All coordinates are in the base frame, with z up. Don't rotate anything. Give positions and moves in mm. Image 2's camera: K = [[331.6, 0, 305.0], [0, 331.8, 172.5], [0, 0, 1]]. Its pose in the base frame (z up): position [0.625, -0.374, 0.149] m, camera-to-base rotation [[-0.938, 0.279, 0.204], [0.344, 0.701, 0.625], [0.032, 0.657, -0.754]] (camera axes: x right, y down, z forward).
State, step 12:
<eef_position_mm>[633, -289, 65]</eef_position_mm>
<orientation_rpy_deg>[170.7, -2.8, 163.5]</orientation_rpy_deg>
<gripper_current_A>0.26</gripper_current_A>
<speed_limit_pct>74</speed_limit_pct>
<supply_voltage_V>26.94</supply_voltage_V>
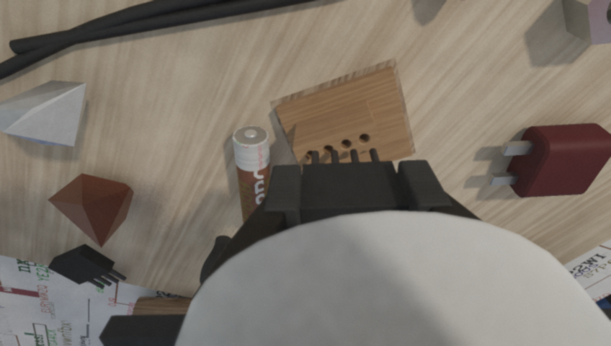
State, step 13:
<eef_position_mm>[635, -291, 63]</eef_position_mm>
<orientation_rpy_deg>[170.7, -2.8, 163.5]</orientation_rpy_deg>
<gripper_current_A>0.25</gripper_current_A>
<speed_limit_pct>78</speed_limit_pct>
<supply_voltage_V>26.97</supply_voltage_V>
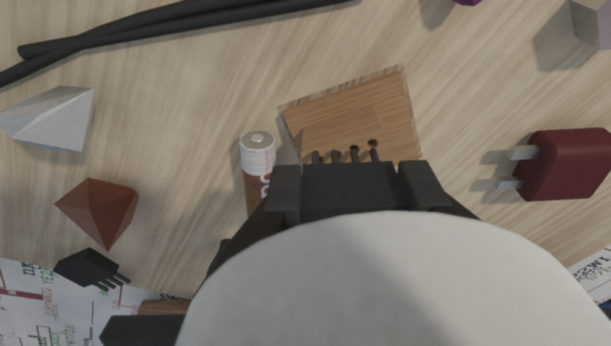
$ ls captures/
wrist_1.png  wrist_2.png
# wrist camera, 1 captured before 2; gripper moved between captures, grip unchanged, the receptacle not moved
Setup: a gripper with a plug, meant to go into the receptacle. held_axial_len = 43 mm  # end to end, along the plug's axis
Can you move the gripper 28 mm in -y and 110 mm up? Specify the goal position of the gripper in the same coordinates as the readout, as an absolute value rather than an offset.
[635, -319, 173]
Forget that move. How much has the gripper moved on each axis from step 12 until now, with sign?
[2, -2, -2]
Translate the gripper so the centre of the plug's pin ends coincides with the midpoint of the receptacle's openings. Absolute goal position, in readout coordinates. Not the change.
[635, -288, 60]
